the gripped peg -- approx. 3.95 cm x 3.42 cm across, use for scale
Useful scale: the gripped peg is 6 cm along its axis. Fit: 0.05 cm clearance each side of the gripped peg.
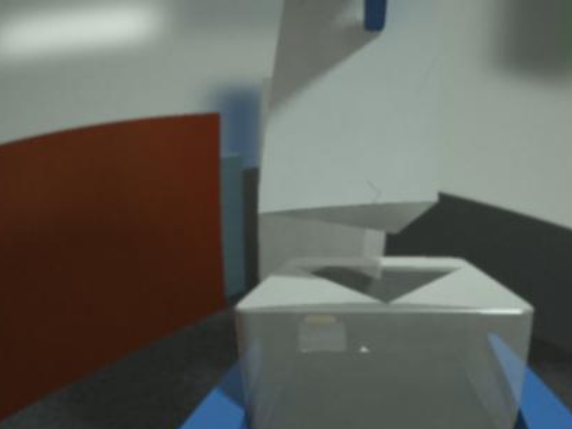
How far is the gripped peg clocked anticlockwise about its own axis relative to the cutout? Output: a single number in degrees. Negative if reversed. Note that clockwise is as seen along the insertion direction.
36

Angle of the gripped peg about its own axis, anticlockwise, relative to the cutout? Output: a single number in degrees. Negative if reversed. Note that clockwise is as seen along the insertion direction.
36

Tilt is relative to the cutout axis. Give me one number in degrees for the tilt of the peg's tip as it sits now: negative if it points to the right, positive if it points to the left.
+2°

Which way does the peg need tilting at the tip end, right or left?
Right

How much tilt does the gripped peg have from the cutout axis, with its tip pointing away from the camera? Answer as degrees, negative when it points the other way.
-14

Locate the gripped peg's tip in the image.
(362, 216)

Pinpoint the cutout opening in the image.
(380, 275)

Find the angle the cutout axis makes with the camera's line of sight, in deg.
79

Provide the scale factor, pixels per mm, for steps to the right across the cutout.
4.4

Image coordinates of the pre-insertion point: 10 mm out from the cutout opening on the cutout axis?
(381, 230)

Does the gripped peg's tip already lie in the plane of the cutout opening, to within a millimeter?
no

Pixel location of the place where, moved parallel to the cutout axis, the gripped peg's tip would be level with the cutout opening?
(362, 274)

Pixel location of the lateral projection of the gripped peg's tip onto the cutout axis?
(381, 217)

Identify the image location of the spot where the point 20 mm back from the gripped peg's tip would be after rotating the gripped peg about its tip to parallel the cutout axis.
(361, 127)

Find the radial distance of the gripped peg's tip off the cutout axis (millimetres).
4.2
